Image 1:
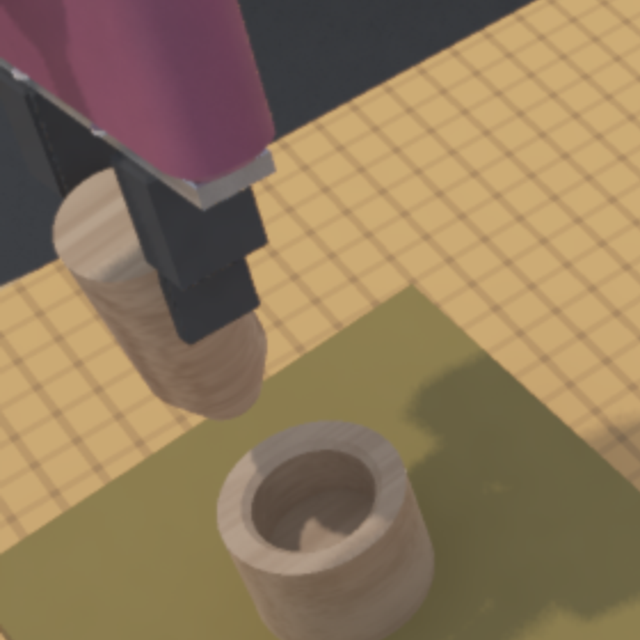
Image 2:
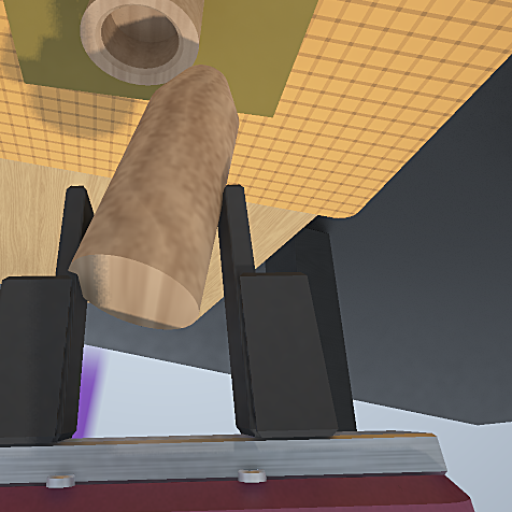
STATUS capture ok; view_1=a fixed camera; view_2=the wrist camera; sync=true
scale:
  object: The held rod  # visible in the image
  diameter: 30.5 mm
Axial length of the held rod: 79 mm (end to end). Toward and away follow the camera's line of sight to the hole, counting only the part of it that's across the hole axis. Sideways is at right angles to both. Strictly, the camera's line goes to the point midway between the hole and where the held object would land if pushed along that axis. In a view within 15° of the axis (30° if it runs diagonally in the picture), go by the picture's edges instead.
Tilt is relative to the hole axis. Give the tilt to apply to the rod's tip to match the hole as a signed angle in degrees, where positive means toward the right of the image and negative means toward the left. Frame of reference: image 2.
-9.2°
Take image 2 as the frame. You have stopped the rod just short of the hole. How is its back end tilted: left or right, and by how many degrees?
Left, 9.2°
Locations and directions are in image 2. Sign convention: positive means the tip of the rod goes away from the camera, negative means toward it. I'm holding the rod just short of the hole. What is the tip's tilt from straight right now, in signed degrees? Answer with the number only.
5.8
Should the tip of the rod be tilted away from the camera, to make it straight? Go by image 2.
No
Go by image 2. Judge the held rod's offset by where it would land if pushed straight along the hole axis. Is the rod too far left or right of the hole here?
right
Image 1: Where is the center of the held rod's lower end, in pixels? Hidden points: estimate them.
[225, 388]
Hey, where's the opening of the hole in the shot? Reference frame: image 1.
[311, 495]
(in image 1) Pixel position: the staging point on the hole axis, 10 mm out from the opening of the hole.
[302, 472]
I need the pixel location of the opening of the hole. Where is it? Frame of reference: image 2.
[139, 42]
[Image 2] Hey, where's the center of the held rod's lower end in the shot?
[203, 85]
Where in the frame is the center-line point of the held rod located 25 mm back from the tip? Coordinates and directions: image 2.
[187, 131]
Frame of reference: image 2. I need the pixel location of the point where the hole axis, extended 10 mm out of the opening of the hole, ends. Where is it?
[134, 58]
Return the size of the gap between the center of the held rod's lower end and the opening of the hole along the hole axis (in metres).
0.0211
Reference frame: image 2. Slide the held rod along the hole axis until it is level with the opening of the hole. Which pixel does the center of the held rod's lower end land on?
[207, 48]
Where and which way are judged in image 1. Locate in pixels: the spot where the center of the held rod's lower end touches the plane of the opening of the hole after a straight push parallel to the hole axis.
[248, 439]
